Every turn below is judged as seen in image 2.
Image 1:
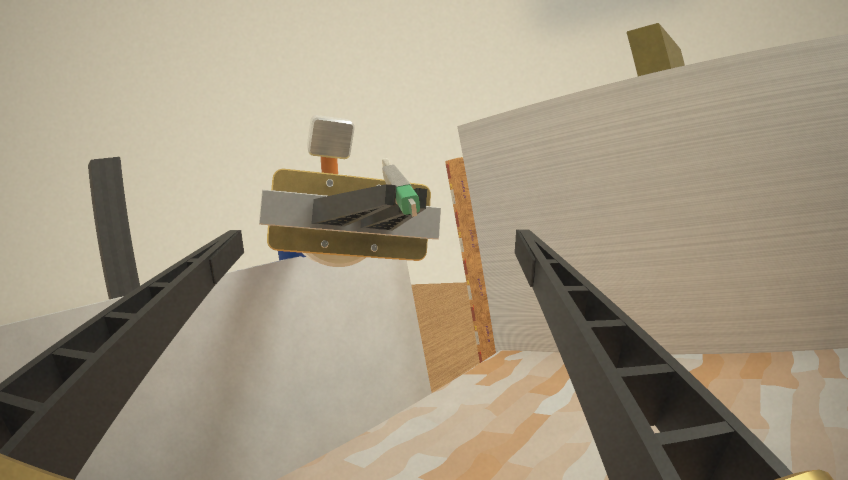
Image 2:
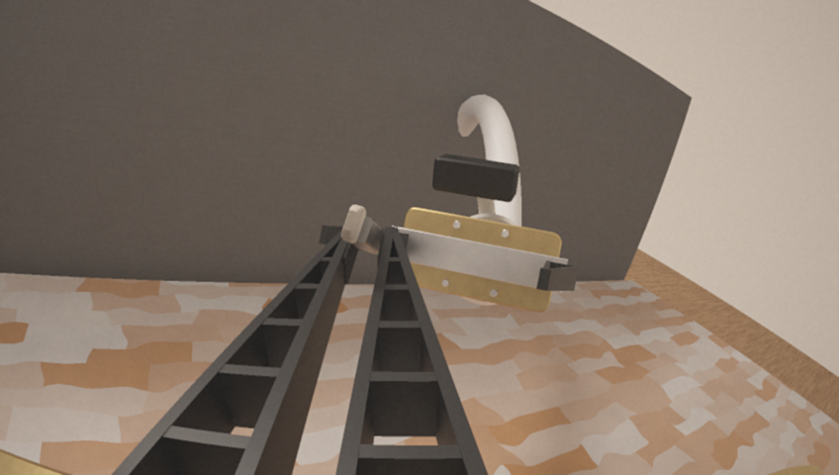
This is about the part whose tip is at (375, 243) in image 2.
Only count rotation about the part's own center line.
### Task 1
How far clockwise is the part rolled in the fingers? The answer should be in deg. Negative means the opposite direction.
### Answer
18
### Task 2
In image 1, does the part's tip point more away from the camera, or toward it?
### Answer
toward
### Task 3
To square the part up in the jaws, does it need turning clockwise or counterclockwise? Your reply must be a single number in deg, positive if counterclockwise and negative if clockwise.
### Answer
18
